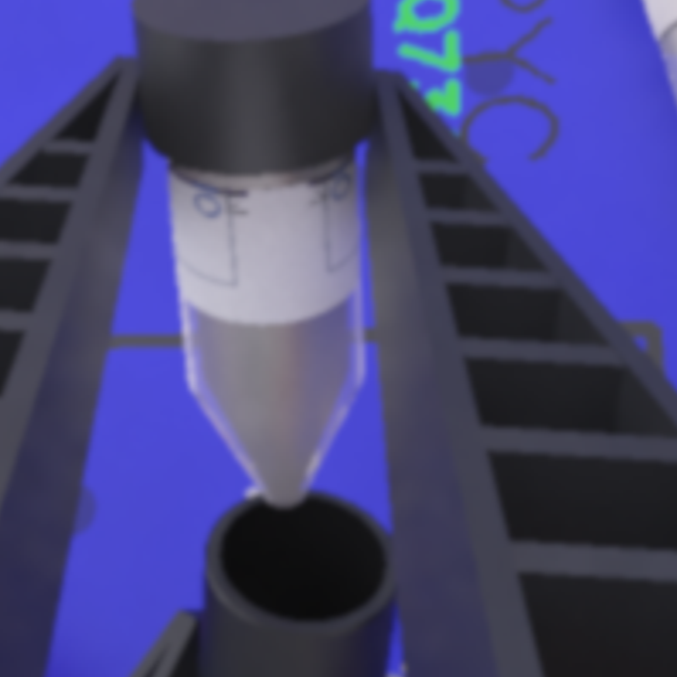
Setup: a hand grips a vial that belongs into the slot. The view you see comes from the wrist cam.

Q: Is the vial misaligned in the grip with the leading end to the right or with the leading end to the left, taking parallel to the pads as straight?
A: right
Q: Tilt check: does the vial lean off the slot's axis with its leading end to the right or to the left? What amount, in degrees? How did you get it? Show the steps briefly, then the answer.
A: Leading end at [284, 490]
50 mm back along its center line: [260, 131]
If it were straight, that would be at [311, 131]
The difference has a component of 51.1 px to the left
At about 9.32 px/mm, that's 51.1 / 9.32 = 5.5 mm
Its rear end leans asin(5.5 / 50) = 6° that way, so its leading end points to the right
=> right, 6°
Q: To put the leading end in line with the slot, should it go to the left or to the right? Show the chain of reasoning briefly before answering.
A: Leading end at [284, 490], slot at [302, 555]
Gap along the axis ≈ 10.4 mm
Pushed straight in, it lands at [279, 553]
Its miss has a component of 23.1 px to the left
Scale that way ≈ 7.85 px/mm
Offset = 23.1 / 7.85 = 2.9 mm
=> right
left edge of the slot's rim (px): [219, 545]
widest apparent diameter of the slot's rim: 169 px
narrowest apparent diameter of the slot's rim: 126 px
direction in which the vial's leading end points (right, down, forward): [0.07, 0.91, 0.42]
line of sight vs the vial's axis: 47°
